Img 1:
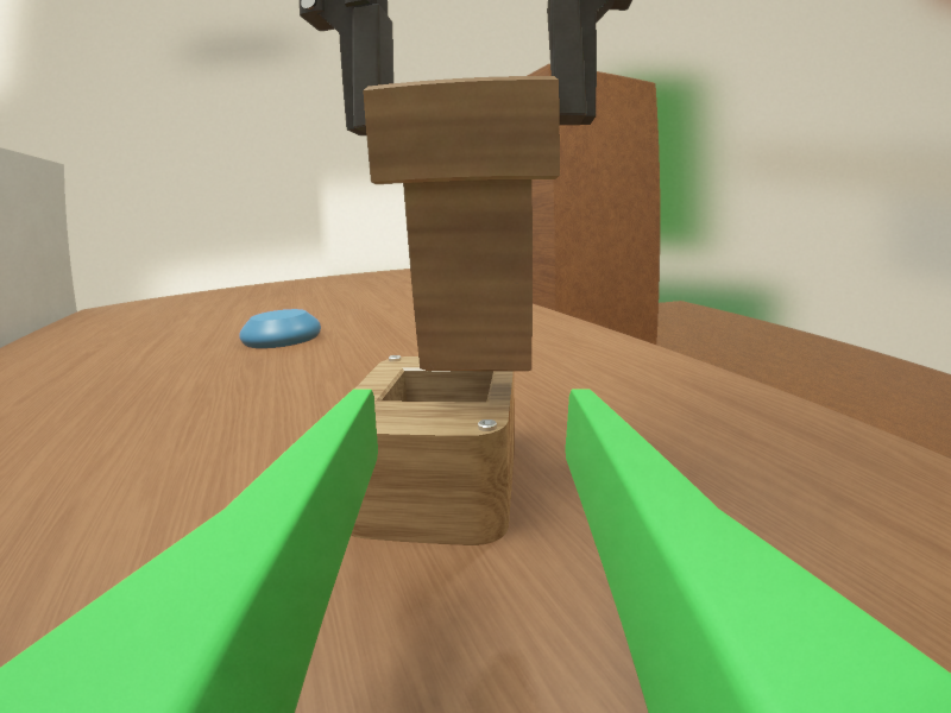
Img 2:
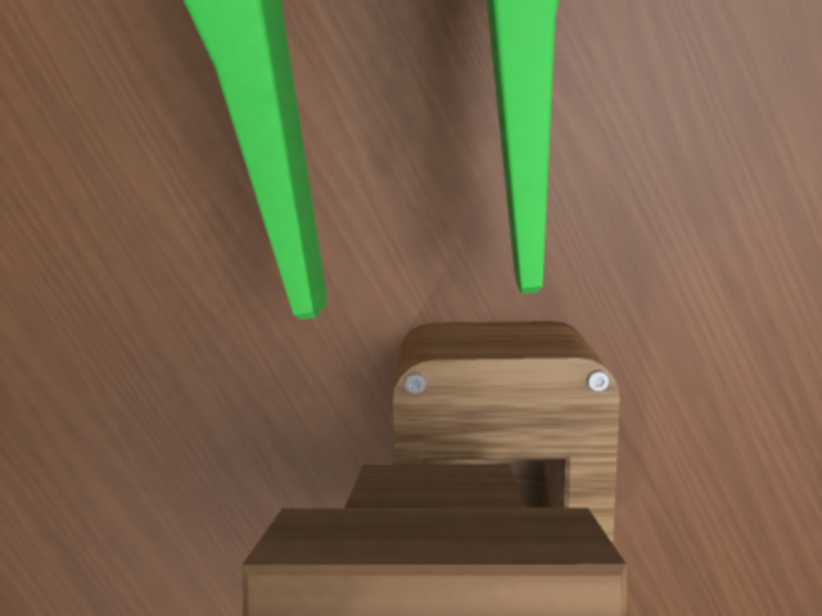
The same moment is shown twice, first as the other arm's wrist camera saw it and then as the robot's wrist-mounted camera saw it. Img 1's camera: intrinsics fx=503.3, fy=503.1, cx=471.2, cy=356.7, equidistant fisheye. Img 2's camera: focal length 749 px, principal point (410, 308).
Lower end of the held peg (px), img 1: (480, 347)
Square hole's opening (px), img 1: (440, 383)
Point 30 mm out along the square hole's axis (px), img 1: (436, 298)
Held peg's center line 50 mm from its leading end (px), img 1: (473, 196)
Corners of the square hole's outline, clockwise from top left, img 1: (404, 368), (493, 368), (486, 401), (379, 399)
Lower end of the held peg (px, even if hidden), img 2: (436, 534)
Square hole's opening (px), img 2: (495, 524)
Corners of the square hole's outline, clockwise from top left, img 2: (425, 461), (566, 460), (562, 585), (427, 586)
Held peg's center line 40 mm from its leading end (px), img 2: (436, 607)
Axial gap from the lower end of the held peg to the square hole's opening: 14.2 mm
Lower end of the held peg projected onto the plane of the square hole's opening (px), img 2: (436, 505)
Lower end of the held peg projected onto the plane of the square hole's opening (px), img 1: (481, 388)
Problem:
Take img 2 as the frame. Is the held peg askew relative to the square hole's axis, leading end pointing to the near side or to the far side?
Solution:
Far side
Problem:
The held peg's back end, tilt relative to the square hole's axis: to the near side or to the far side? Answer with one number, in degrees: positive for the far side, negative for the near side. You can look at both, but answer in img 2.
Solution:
-11.7
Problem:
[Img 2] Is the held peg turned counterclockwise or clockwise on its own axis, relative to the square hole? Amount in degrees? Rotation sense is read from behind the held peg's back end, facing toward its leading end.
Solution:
0.0°
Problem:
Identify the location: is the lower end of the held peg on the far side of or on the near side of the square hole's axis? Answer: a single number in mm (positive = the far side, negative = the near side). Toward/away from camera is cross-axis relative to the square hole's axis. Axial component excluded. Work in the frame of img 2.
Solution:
-6.9
